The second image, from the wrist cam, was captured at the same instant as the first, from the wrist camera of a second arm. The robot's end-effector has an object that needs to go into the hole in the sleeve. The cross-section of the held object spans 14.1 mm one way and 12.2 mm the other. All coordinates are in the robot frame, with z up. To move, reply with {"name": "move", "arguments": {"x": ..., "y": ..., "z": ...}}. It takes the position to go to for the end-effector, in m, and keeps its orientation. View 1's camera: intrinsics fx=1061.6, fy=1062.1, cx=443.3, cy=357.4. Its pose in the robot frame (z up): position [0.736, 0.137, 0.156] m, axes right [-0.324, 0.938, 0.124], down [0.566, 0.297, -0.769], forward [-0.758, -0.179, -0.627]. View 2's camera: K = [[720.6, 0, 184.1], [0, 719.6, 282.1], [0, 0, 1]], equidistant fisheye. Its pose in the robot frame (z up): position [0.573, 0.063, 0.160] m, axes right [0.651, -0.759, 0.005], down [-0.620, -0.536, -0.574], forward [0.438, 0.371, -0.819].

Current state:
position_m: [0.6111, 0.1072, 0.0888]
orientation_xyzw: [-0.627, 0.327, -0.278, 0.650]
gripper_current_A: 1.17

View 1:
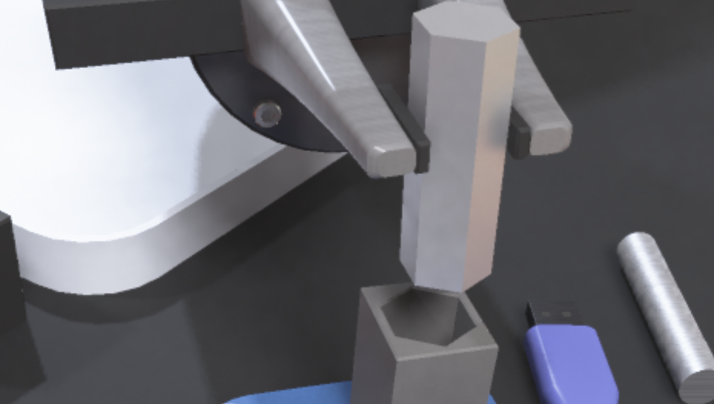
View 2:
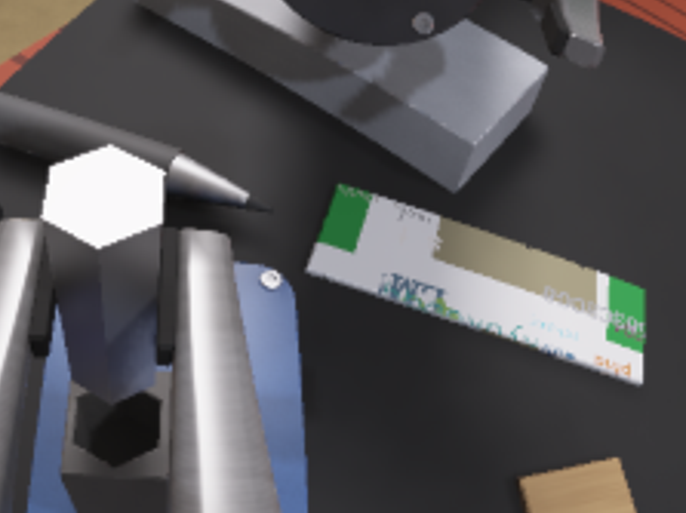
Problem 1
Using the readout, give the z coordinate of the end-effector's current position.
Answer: 0.0888 m
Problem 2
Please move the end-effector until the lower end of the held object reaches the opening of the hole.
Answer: {"name": "move", "arguments": {"x": 0.6077, "y": 0.1048, "z": 0.0763}}
